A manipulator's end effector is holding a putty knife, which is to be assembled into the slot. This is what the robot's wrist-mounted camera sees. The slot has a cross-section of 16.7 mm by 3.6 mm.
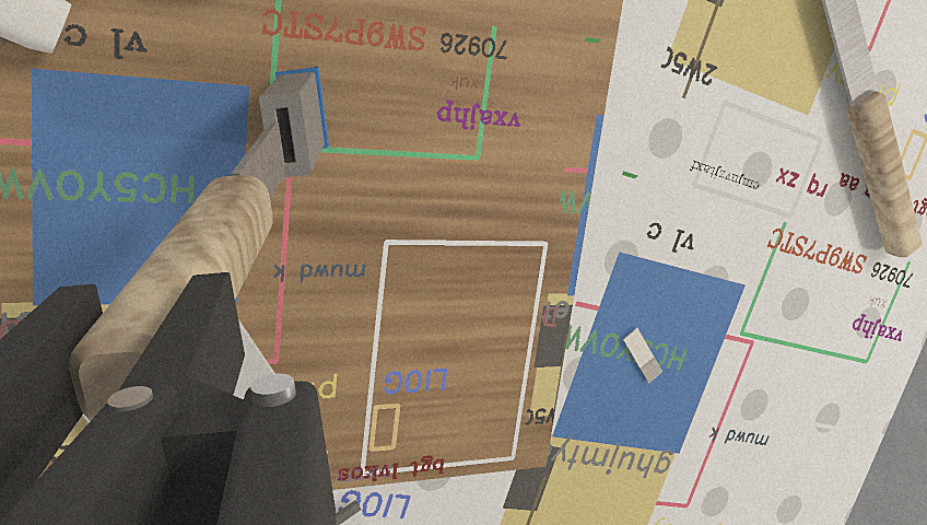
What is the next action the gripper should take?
It's lined up and straight, so push it straight in.
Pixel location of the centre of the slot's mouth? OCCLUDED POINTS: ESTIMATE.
[285, 136]
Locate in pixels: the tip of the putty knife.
[280, 144]
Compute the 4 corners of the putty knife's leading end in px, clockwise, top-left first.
[274, 122], [278, 122], [285, 165], [281, 166]
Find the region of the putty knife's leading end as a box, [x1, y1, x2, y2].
[274, 122, 285, 166]
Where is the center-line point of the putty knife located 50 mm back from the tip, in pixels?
[248, 192]
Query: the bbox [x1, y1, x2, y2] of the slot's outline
[275, 108, 295, 163]
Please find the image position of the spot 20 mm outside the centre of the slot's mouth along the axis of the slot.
[275, 151]
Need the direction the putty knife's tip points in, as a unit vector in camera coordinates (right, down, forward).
[-0.04, -0.36, 0.93]
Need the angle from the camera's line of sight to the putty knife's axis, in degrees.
16 deg
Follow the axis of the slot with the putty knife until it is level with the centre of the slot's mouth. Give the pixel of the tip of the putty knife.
[285, 136]
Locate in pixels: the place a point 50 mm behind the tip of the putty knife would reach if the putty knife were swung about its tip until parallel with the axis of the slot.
[248, 192]
